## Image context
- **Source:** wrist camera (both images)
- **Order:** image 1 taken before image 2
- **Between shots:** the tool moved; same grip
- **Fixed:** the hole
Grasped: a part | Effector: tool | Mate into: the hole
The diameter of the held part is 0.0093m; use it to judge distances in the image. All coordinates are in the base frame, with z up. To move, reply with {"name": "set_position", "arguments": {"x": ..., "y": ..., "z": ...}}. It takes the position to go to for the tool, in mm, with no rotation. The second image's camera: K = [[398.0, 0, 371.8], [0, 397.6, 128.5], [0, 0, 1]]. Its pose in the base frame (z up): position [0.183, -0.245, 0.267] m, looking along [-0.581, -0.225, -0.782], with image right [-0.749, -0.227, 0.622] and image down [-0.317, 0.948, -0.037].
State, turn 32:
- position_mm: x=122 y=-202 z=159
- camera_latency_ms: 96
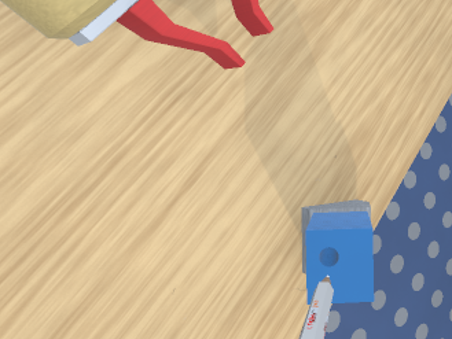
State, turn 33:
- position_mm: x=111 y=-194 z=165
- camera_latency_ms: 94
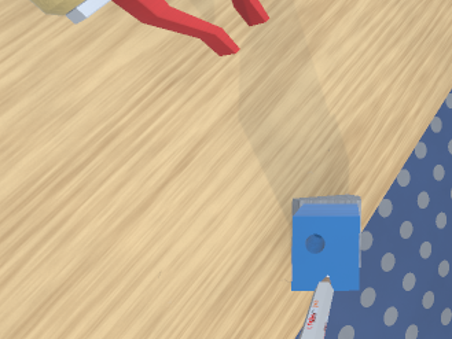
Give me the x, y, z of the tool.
x=111 y=-194 z=165
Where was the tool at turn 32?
x=122 y=-202 z=159
